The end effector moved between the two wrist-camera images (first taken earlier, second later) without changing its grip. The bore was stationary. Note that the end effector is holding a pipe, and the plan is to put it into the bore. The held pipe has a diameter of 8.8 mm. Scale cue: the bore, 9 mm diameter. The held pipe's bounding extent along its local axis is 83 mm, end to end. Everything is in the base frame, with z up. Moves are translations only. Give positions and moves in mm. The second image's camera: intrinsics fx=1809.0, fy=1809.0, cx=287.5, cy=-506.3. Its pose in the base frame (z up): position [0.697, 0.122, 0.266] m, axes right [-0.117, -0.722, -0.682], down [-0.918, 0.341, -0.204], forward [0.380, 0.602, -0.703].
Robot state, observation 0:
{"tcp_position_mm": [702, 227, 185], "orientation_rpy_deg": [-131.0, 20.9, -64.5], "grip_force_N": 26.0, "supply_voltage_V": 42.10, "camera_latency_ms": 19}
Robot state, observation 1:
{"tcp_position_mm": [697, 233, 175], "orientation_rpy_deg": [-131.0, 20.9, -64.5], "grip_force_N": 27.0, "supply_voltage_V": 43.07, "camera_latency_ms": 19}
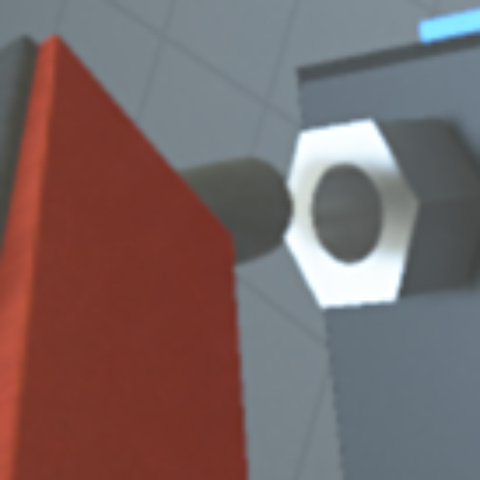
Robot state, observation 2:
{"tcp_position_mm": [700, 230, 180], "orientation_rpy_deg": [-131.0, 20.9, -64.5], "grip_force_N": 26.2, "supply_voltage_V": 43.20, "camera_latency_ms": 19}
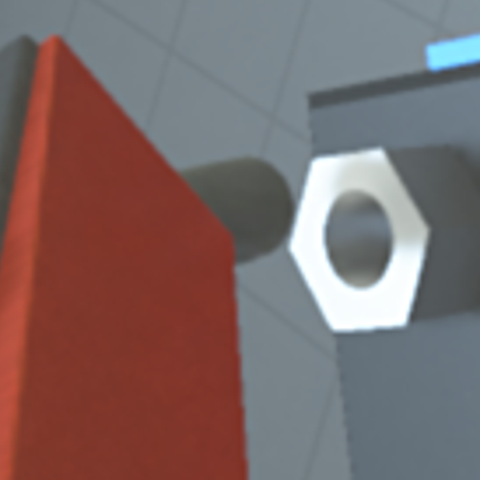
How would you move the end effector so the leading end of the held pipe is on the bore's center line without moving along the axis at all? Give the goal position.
[696, 228, 180]

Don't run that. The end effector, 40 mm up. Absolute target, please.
[700, 230, 220]
